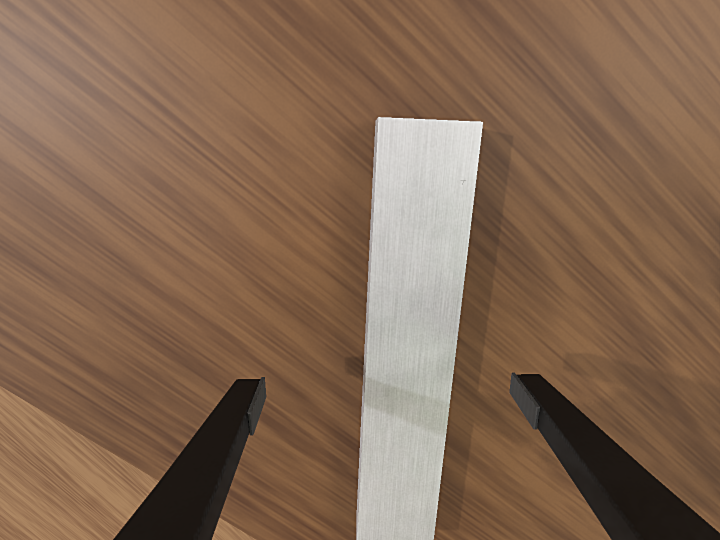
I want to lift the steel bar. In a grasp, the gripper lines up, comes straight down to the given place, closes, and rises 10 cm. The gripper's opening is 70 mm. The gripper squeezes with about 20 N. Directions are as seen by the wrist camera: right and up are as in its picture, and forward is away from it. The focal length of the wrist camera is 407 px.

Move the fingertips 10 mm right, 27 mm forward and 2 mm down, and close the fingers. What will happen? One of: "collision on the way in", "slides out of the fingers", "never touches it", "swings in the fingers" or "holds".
holds
